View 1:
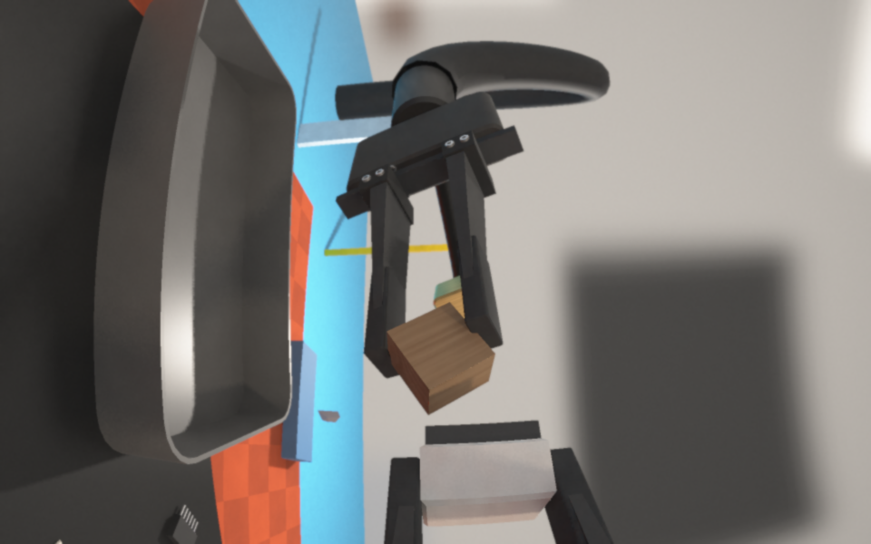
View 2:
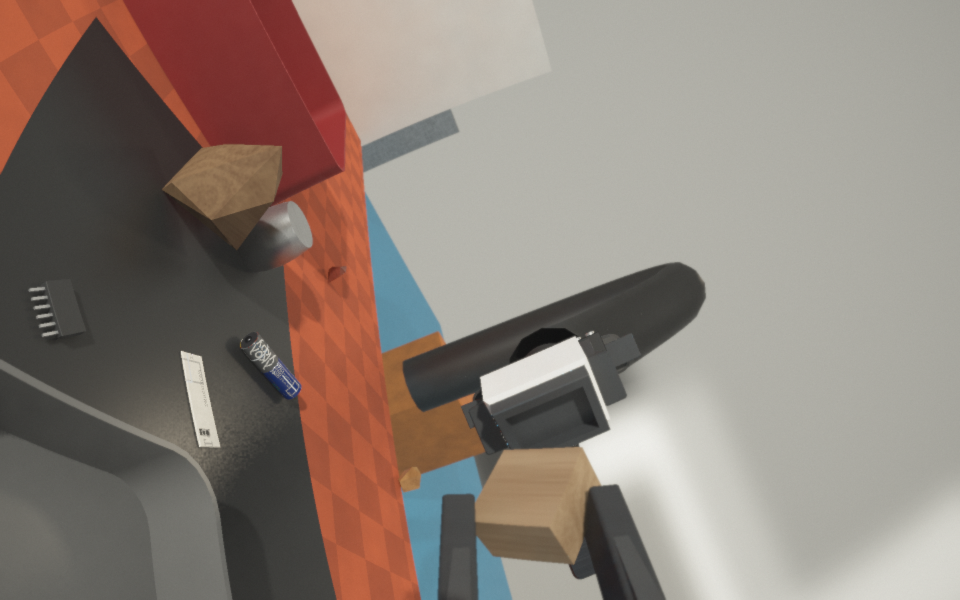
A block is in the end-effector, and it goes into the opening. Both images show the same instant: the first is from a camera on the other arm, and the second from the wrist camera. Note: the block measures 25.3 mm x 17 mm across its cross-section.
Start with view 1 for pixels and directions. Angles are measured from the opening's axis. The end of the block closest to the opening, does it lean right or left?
It leans right.

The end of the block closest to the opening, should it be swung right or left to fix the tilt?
It should be swung left.

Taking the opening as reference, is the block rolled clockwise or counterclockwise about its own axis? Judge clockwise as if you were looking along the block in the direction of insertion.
counterclockwise

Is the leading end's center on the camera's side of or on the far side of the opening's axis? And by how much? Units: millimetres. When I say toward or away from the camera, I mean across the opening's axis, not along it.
camera's side, 1 mm

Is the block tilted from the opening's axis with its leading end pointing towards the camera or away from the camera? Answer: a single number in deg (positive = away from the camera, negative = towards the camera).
4

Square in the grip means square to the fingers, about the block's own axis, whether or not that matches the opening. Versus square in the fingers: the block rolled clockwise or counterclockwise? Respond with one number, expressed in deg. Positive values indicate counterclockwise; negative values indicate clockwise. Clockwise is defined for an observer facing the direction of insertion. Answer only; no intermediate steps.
29

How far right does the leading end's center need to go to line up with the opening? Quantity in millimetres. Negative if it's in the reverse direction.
4

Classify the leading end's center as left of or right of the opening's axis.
left
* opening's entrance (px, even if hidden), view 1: (479, 439)
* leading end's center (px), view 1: (461, 385)
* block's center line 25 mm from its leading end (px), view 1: (420, 334)
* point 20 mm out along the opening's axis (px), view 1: (474, 384)
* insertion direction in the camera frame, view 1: [0.03, 0.71, -0.70]
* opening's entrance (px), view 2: (553, 423)
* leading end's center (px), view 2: (552, 468)
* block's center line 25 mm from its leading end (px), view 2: (520, 539)
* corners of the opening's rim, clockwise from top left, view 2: (505, 419), (582, 386), (599, 427), (525, 458)
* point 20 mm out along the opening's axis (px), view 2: (566, 463)
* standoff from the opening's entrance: 20 mm
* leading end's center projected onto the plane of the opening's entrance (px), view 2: (541, 429)
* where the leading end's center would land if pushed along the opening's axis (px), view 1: (465, 440)

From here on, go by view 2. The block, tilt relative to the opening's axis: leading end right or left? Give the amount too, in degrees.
right, 31°
